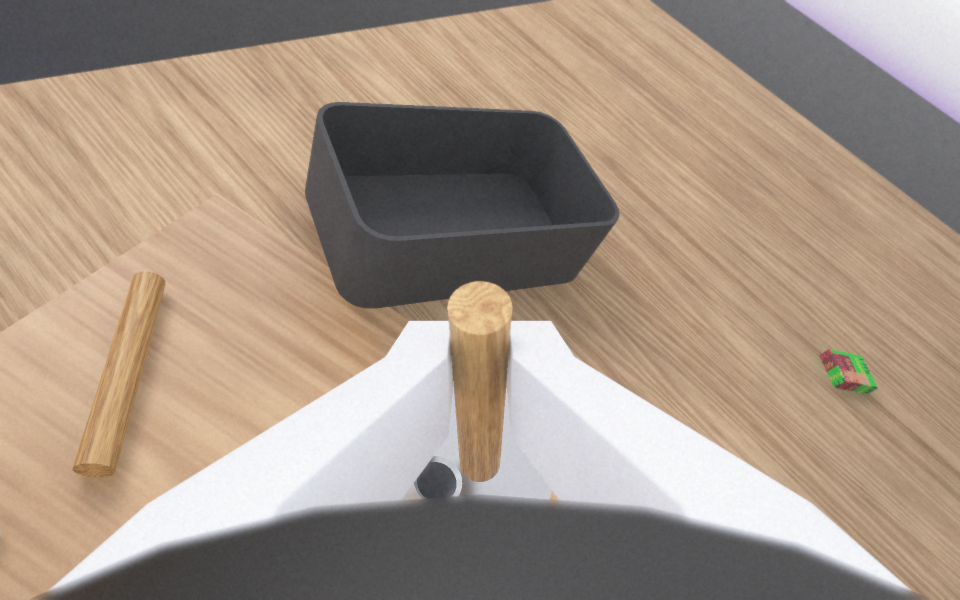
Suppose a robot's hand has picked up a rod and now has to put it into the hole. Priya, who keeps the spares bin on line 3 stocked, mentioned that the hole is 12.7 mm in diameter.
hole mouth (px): (438,480)
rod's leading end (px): (480,461)
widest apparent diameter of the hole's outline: 42 px
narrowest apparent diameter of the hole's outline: 38 px
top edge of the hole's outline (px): (439,460)
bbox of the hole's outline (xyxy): [418, 460, 457, 500]
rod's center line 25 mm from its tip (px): (480,428)
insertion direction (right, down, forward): [-0.33, 0.59, 0.73]
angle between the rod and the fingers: 52.2°
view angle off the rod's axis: 20.4°
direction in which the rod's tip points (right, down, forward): [0.00, 0.58, 0.81]
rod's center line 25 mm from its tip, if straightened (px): (510,425)
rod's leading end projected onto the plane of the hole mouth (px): (469,473)
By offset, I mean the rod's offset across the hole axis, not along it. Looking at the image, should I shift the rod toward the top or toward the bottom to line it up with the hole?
Shift it toward the bottom of the image.
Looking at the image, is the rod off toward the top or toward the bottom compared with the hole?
It's off toward the top of the image.
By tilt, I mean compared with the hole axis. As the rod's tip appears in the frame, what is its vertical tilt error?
Tip tilted up
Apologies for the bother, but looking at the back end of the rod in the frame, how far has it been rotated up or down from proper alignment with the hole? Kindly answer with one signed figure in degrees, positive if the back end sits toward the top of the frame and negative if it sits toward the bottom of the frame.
-3.2°
